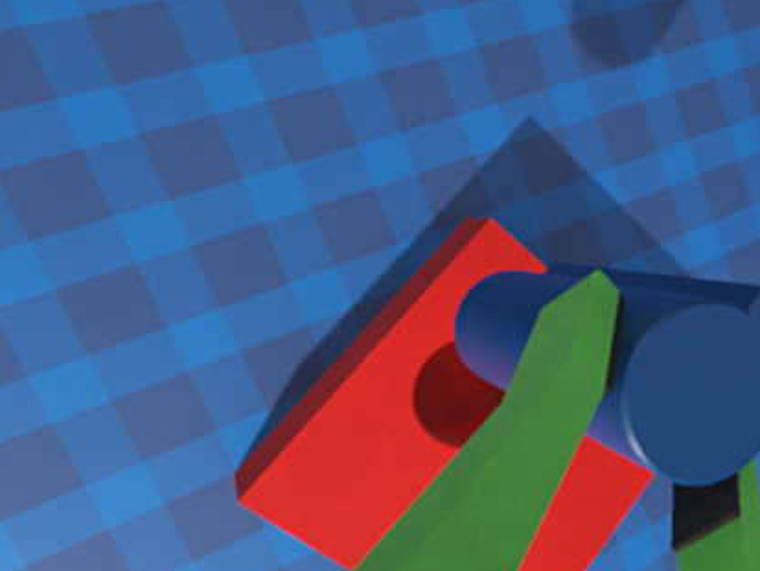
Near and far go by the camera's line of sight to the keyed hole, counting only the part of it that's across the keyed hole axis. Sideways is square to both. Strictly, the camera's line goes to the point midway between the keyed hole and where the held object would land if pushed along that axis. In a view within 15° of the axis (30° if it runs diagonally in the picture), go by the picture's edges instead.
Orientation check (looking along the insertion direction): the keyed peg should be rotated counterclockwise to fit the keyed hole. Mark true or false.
True

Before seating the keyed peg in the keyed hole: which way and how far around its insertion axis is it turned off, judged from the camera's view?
clockwise 4°

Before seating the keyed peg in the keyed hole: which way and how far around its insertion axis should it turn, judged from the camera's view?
counterclockwise 4°

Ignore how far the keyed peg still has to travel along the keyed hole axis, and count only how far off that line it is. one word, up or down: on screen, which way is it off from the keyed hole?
up

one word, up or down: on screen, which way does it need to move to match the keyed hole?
down

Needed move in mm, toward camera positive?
-15 mm

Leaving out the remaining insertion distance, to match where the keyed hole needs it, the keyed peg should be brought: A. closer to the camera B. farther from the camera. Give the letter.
B
